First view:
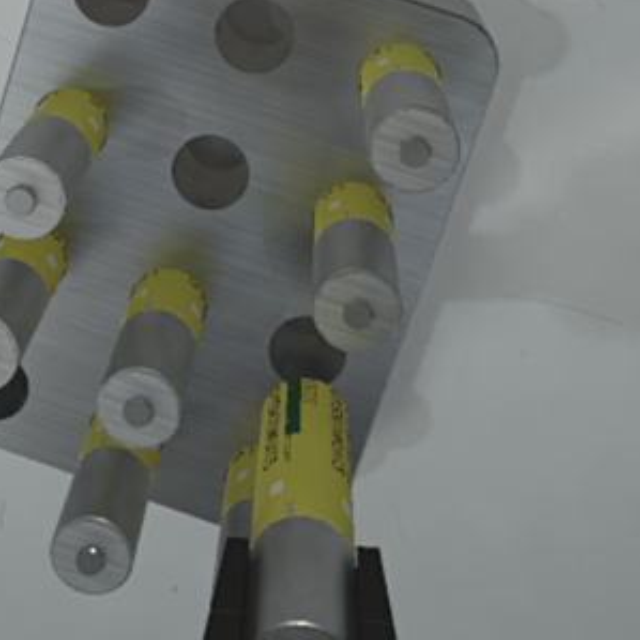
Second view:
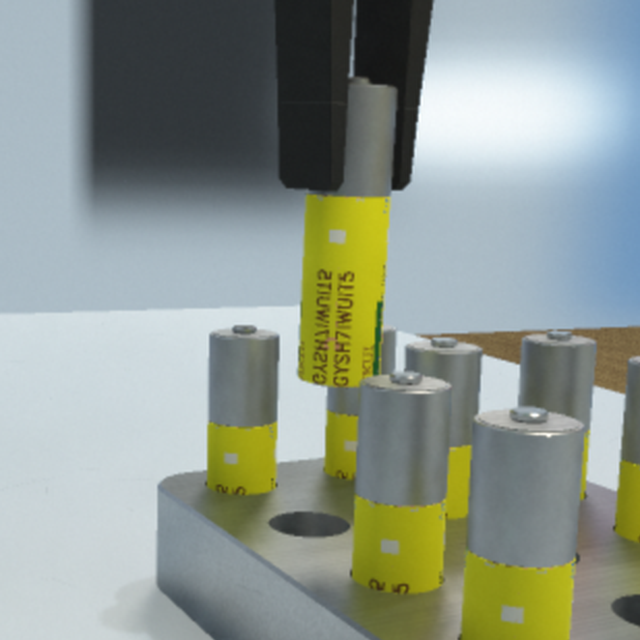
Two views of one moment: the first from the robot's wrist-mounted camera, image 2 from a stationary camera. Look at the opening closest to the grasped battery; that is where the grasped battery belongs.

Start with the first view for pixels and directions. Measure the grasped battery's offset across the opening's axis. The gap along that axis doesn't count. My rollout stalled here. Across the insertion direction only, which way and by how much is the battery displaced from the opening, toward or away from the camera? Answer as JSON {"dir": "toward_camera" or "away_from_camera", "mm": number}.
{"dir": "toward_camera", "mm": 5.9}
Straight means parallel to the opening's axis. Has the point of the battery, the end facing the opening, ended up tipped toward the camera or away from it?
Away from it
